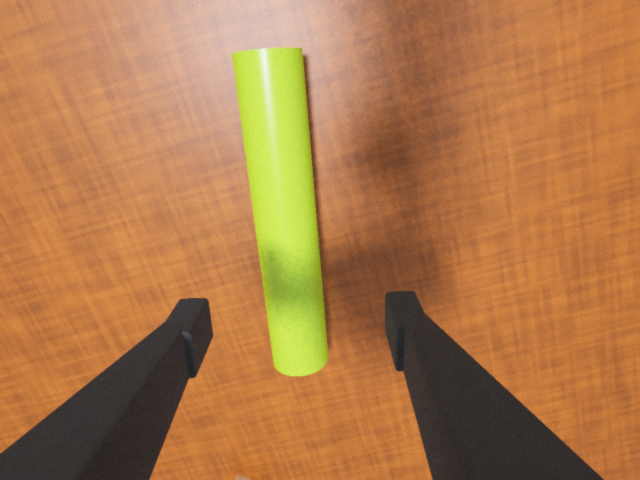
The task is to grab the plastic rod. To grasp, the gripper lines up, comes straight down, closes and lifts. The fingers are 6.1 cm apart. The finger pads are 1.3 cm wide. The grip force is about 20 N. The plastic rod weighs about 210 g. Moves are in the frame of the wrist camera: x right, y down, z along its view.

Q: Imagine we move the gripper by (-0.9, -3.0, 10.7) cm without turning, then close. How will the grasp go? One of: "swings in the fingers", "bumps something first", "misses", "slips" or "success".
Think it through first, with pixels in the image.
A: Open fingertips: (240, 236) and (342, 232)
Their height above the table: 3.4 cm
Way in: clear.
The fingers overlap it by 0.5 cm from their tips.
They meet a corner or a slope.
That's too steep for friction to hold.
Answer: slips
